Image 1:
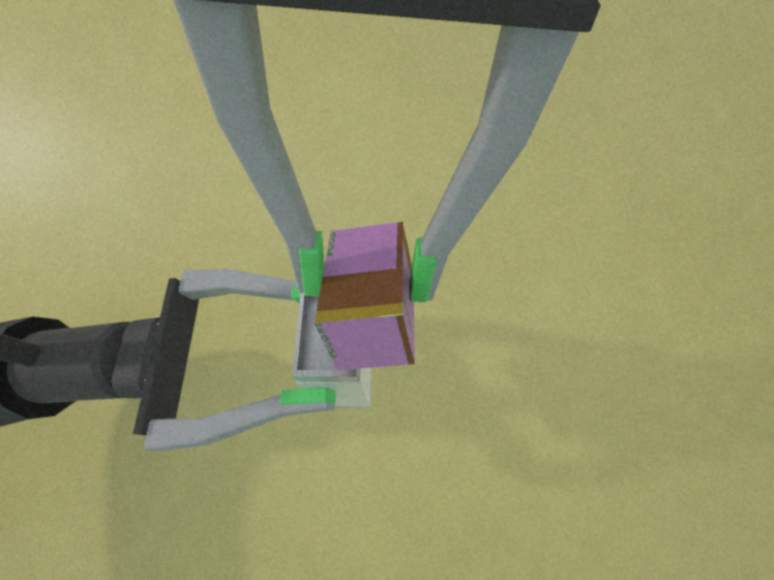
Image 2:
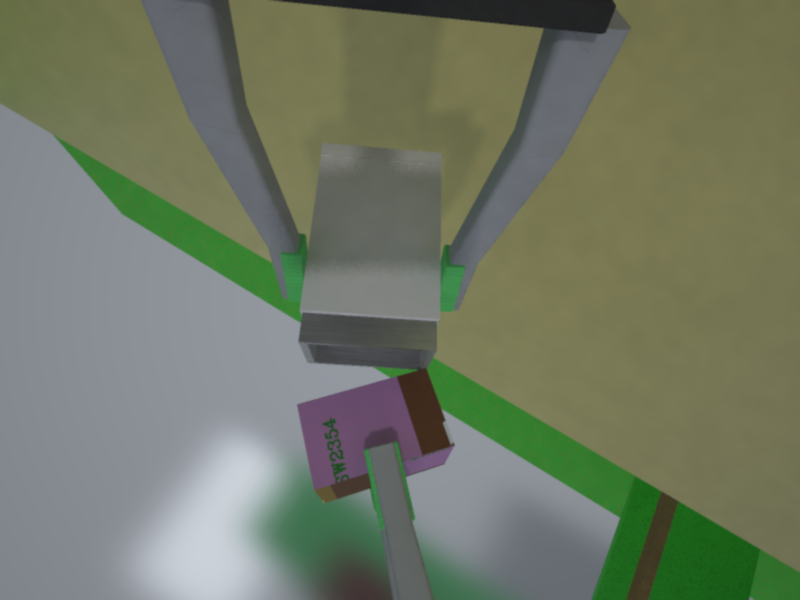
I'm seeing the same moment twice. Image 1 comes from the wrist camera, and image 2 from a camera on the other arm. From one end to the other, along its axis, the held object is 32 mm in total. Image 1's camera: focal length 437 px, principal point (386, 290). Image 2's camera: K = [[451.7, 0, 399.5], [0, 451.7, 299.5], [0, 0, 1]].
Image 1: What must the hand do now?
Swing the held object's rear end 3° right and 21° closer to the camera, pivoting on its leading end. Shift the held object 23.5 mm left and 8.1 mm farther from the camera. Then slide it straight on.
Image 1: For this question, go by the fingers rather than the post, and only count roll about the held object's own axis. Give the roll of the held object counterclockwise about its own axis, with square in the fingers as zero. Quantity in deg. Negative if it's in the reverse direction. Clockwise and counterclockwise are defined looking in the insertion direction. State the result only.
-1
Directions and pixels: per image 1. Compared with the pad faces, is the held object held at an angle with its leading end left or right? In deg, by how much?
14° right
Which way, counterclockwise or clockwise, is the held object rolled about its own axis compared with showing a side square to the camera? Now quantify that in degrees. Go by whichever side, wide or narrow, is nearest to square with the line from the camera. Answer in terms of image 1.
16° clockwise
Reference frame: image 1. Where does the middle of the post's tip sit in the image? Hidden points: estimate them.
(327, 325)
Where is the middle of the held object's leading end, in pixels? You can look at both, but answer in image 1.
(378, 318)
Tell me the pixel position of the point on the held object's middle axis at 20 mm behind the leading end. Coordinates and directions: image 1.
(369, 288)
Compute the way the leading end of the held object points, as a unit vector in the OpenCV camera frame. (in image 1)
[0.18, 0.67, 0.72]
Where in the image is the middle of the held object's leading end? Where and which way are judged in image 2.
(364, 399)
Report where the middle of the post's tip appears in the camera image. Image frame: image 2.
(367, 357)
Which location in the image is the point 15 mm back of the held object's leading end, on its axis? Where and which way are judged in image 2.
(374, 433)
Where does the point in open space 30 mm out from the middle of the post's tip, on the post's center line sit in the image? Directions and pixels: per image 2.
(361, 438)
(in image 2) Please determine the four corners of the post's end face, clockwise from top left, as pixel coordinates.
(298, 341), (436, 350), (426, 370), (307, 363)
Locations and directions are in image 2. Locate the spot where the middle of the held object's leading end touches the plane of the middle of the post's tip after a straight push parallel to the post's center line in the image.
(366, 372)
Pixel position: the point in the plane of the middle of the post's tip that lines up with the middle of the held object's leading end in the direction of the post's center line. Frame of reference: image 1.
(379, 326)
